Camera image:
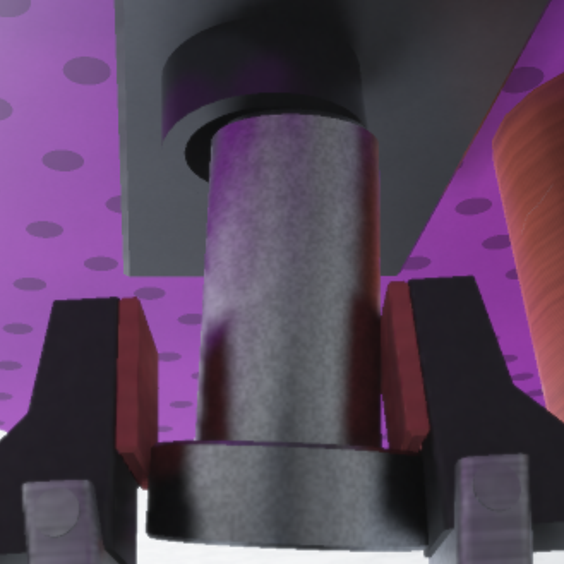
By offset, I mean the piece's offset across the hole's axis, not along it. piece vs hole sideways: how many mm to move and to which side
4 mm, left

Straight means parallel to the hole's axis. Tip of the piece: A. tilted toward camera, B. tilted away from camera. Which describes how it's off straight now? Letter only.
A

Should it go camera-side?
No.

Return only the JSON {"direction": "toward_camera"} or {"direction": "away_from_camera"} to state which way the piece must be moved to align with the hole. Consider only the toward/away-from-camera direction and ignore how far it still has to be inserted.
{"direction": "away_from_camera"}

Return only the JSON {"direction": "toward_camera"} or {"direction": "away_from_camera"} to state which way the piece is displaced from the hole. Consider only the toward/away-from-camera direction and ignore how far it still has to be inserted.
{"direction": "toward_camera"}

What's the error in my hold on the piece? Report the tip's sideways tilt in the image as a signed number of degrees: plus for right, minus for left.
6°

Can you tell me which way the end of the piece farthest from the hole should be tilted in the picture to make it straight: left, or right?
Right
